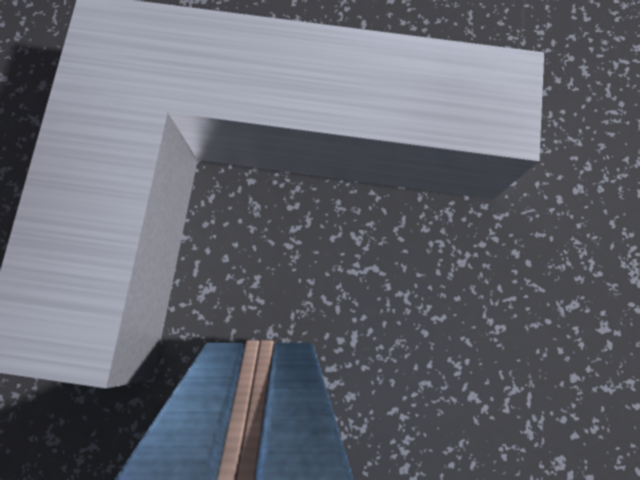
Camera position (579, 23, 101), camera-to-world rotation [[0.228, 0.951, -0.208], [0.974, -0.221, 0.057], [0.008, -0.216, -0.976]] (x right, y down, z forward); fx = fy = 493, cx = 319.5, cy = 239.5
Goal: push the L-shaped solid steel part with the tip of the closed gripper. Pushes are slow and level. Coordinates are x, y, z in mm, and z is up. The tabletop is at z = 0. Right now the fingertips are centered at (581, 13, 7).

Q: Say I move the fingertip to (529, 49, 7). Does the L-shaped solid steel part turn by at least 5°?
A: Yes
